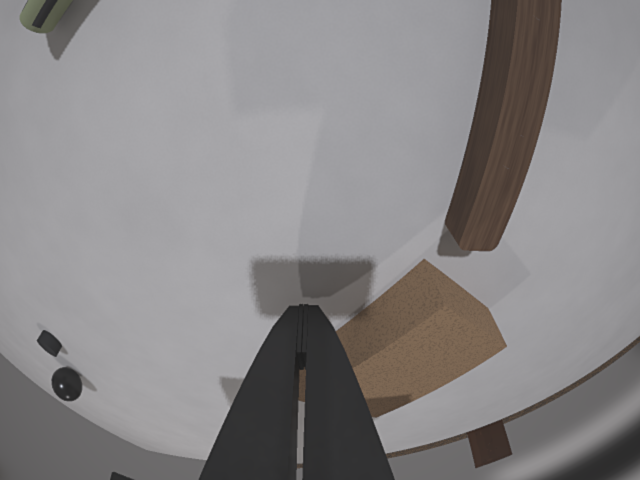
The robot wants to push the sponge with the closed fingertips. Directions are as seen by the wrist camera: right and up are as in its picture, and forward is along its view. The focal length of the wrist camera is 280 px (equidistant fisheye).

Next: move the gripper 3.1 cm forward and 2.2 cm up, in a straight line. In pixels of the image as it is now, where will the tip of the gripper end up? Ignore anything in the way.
(307, 260)

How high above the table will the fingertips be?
-2.9 cm

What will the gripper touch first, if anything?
The table

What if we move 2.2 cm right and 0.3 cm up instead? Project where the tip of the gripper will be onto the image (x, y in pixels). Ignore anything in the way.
(354, 306)

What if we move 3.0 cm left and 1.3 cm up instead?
(239, 284)
